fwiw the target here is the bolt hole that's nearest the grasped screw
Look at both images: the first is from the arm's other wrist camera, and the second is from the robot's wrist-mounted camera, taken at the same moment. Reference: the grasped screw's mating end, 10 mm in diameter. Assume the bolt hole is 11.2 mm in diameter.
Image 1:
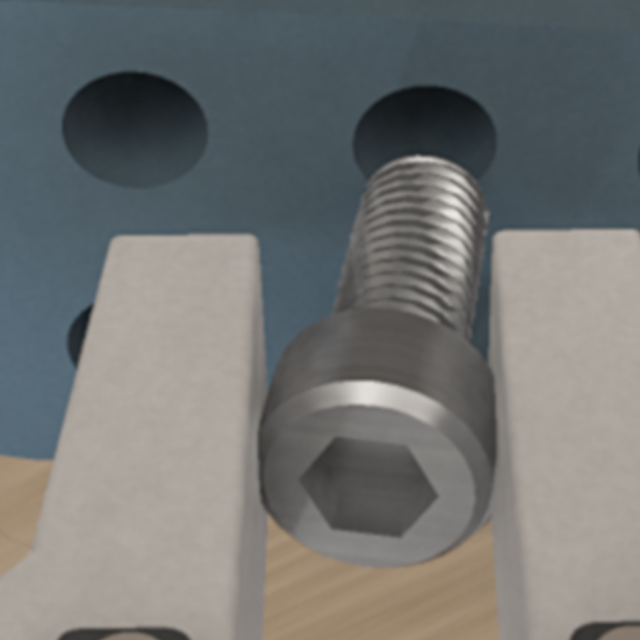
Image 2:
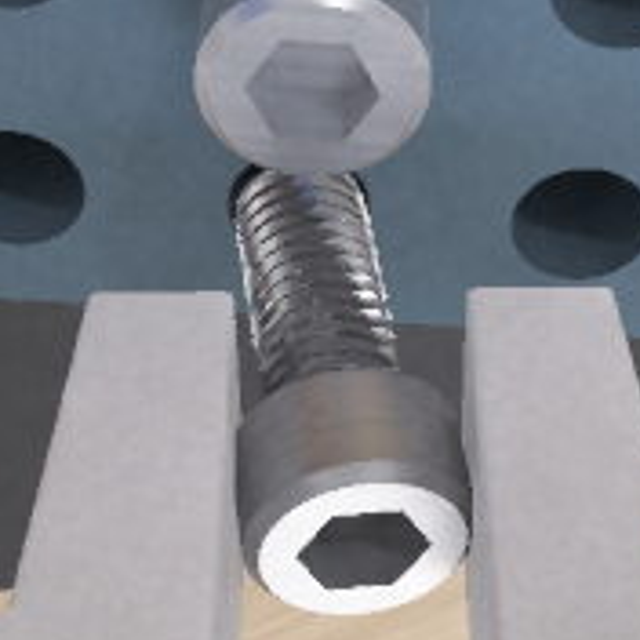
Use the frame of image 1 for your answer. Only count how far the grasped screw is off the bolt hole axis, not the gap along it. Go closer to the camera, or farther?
Closer.
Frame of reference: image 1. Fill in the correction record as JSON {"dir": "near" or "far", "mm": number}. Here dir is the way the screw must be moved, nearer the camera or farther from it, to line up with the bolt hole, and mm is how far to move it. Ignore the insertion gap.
{"dir": "near", "mm": 3.2}
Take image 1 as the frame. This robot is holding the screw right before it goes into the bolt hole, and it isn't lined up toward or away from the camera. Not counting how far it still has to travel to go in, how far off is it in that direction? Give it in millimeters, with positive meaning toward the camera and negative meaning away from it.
-3.2 mm
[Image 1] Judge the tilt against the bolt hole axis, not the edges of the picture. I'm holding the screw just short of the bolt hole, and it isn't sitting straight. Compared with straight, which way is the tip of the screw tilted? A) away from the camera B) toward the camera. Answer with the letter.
A
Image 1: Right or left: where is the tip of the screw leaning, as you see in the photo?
right
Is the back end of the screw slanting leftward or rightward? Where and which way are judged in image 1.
It slants leftward.
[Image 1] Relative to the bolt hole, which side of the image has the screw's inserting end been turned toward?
Right
